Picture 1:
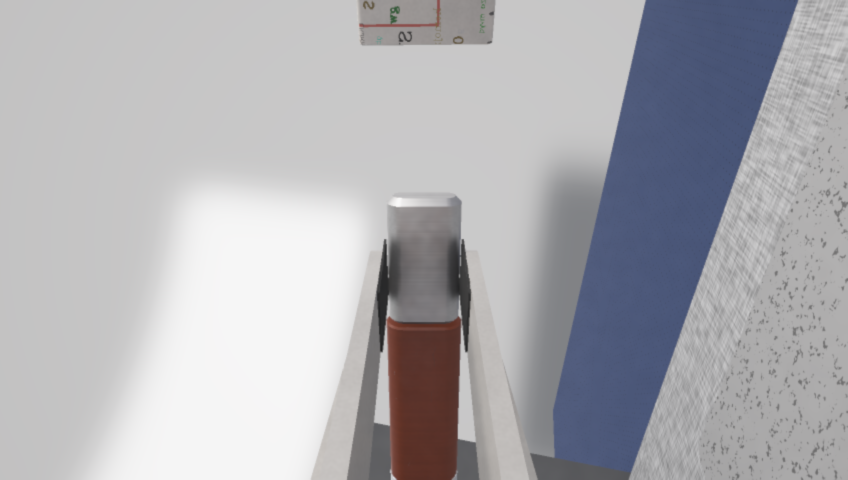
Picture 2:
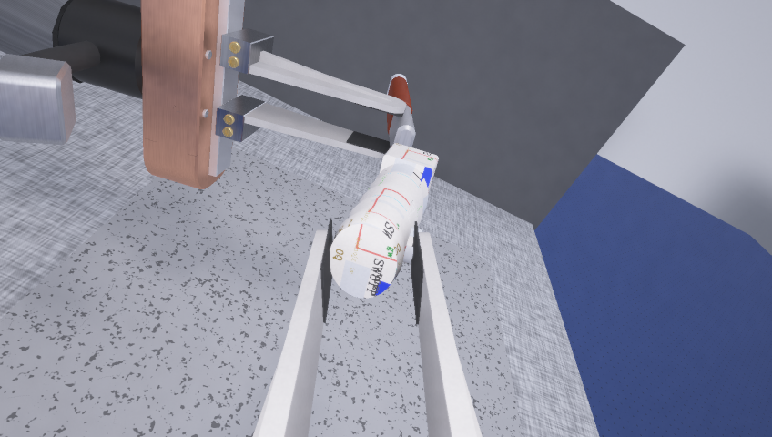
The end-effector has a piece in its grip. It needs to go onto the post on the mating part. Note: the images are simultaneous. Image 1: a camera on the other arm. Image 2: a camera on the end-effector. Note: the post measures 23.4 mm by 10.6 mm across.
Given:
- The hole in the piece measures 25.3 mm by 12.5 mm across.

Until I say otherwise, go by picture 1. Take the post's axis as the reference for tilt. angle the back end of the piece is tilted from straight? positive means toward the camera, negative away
+15°

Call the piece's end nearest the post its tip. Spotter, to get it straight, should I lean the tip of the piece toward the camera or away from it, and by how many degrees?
Toward the camera, 15°

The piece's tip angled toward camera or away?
away
